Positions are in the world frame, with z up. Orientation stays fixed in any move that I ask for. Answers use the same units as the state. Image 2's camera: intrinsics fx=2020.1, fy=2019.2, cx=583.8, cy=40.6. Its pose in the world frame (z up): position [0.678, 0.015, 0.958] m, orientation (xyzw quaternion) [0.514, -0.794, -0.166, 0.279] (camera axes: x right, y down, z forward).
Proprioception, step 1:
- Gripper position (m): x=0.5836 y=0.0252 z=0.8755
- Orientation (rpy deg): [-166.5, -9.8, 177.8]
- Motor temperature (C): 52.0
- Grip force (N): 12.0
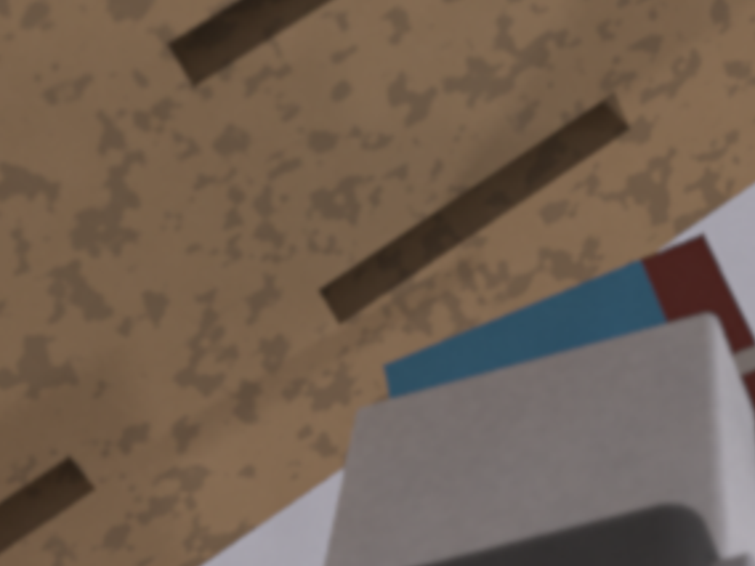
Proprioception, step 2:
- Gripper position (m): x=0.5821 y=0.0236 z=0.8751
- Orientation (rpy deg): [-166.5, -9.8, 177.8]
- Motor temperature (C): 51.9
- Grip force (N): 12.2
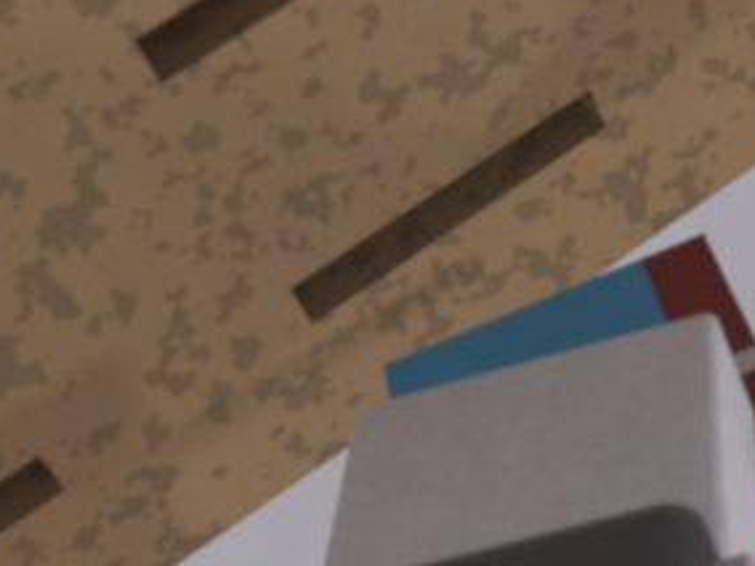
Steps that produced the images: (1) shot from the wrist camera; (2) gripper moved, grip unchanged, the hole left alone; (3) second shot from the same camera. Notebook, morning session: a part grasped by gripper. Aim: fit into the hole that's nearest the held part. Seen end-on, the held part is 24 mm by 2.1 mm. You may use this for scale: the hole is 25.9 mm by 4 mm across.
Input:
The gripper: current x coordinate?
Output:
0.5821 m
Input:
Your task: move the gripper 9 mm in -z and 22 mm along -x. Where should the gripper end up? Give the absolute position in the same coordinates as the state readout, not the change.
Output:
x=0.5601 y=0.0236 z=0.8661
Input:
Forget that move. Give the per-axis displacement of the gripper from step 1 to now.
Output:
x=-0.0015 y=-0.0016 z=-0.0004
